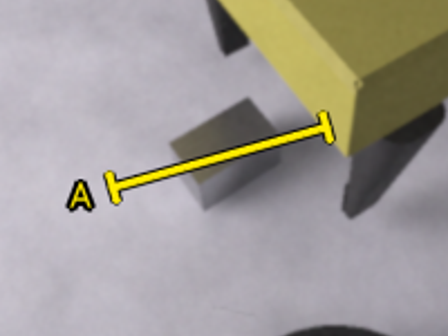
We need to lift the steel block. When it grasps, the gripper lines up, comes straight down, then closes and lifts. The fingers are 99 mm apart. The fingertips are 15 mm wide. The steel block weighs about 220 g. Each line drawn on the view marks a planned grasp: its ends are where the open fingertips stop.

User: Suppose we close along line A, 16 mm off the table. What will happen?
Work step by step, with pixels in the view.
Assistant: Open fingertips: [112, 187] and [326, 127]
Way in: clear.
The fingers overlap it by 10 mm from their tips.
Width at the pads: 47 mm
Once gripped, the pads press on it about 10° from head-on.
Weight: about 220 g
Center of mass: [226, 153], 3 mm horizontally from the middle of where it's gripped
The pads can hold that.
Answer: It's held firmly, and lifts cleanly.
